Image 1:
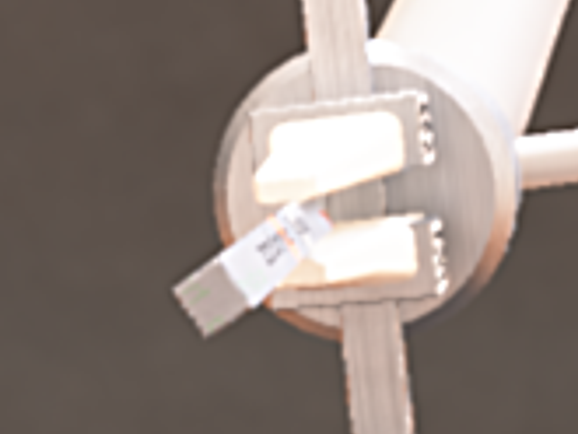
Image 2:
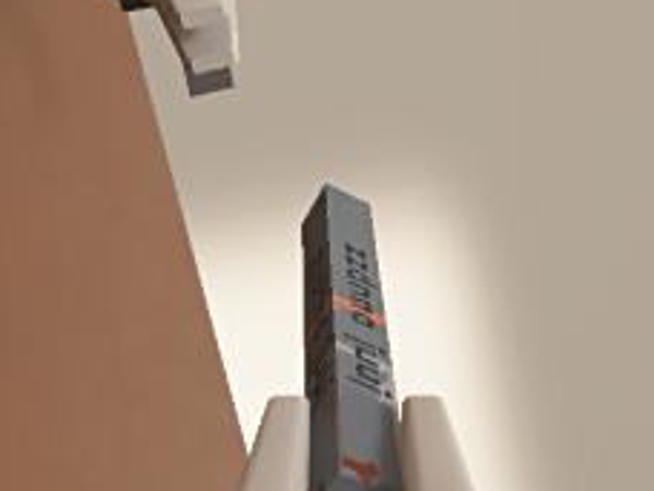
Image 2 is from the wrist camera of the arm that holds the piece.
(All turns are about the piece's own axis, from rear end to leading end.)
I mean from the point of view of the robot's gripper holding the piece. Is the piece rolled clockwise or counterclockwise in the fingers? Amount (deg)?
29° clockwise
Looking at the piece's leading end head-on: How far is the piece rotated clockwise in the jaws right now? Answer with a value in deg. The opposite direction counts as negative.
-29
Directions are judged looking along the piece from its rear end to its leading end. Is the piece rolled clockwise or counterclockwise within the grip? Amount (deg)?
29° clockwise
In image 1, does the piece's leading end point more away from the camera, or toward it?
Toward
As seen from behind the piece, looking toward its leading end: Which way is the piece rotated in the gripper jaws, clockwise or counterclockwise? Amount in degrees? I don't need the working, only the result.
29° clockwise
